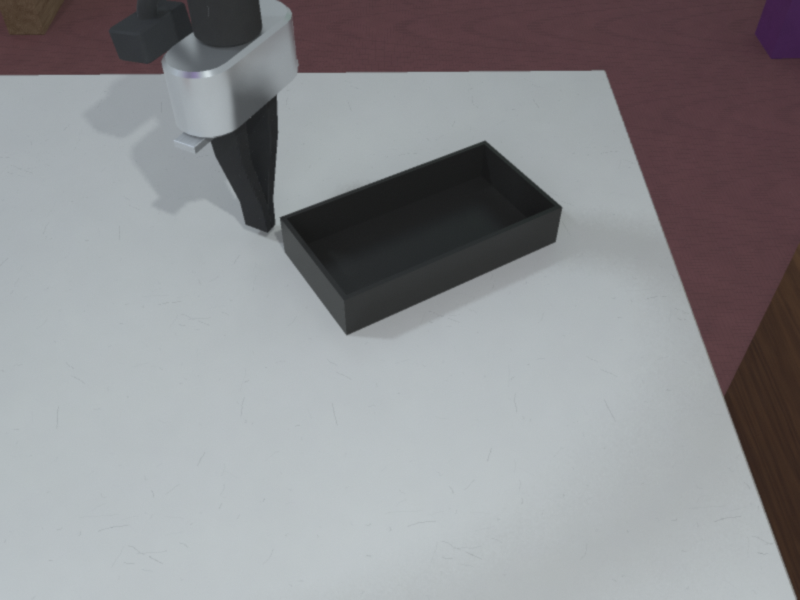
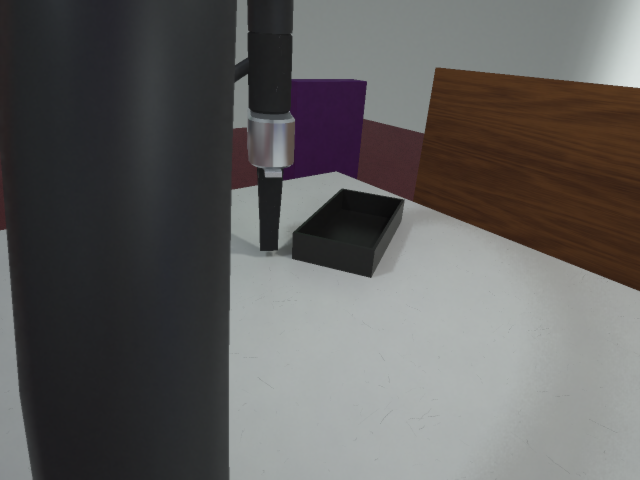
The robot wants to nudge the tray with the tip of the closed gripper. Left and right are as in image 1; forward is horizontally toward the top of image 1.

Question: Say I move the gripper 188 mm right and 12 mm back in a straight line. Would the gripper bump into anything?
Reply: Yes
